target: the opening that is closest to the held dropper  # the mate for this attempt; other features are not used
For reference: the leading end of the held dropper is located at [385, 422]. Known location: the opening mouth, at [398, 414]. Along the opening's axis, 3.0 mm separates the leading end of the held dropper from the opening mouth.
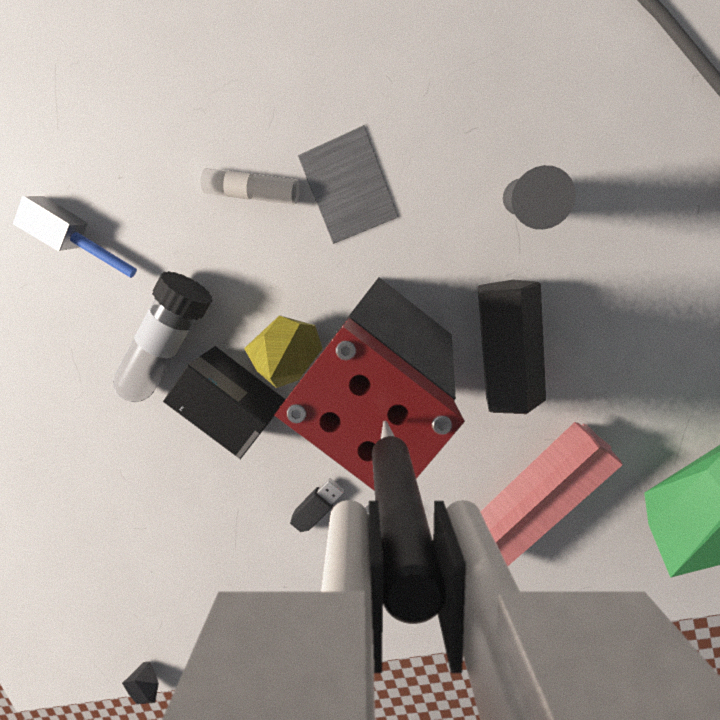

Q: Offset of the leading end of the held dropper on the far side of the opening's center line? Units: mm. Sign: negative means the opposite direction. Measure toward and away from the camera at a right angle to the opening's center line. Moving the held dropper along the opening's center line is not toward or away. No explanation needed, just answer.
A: +1.6

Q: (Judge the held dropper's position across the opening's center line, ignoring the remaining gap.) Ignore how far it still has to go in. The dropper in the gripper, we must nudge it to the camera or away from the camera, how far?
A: To the camera, 1.6 mm.

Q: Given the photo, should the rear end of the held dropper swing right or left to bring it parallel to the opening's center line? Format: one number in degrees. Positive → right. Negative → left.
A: -2.5

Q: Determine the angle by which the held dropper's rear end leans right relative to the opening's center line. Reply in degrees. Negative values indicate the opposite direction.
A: +2.5
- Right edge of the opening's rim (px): [408, 414]
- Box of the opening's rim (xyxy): [387, 404, 408, 425]
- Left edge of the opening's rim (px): [387, 415]
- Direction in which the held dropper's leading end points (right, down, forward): [0.00, -0.16, 0.99]
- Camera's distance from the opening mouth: 18.3 cm
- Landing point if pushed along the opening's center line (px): [385, 420]
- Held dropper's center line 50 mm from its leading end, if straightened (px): [385, 480]
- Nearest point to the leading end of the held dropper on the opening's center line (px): [398, 417]
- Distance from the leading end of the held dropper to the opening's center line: 4.6 mm
